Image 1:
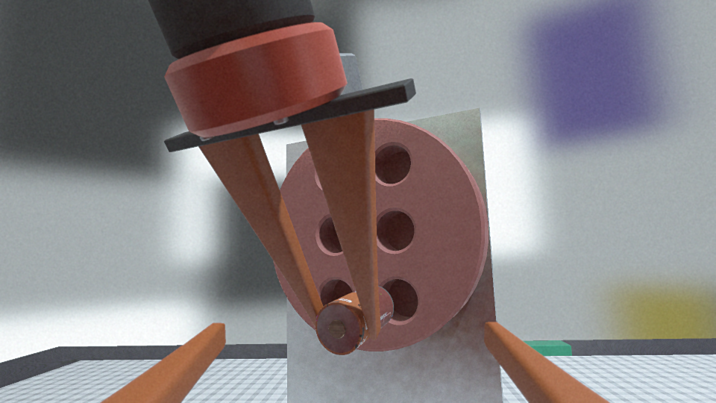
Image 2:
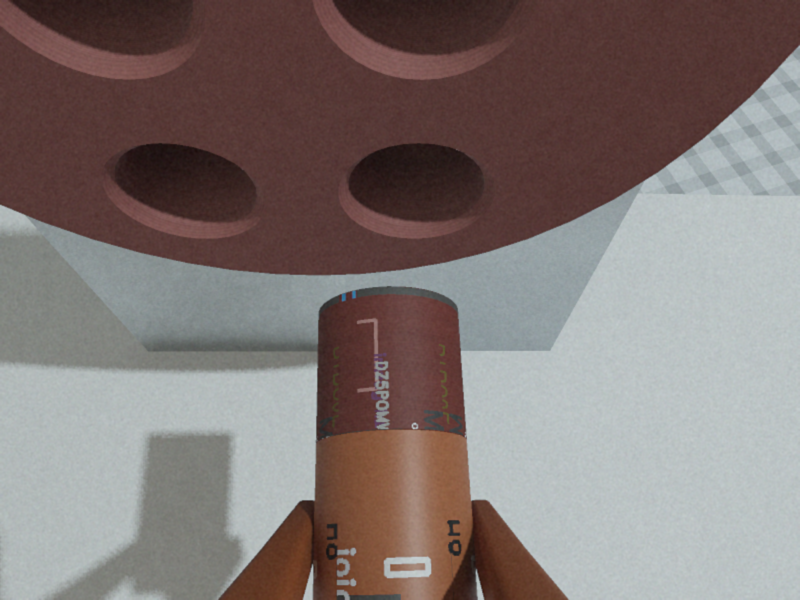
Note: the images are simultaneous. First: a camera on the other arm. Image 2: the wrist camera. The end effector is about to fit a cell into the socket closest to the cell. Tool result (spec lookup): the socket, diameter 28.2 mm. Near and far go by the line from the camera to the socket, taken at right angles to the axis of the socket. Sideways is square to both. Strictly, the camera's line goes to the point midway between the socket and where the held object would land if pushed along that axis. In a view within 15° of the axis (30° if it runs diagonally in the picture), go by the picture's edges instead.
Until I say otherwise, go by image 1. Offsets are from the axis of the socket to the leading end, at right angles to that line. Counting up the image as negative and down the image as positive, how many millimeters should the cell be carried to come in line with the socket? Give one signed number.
+1.9 mm
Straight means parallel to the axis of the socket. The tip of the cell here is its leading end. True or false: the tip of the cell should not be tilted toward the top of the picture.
True
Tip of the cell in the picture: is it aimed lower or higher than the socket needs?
higher
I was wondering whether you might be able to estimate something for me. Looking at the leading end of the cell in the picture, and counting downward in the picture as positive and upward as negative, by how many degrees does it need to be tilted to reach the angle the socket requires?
+5.3°
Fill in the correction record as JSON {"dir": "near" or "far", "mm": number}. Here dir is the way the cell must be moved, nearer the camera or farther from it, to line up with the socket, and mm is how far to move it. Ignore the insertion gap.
{"dir": "near", "mm": 5.3}
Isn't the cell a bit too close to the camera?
No
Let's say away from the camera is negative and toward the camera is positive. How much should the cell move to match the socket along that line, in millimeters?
+5.3 mm
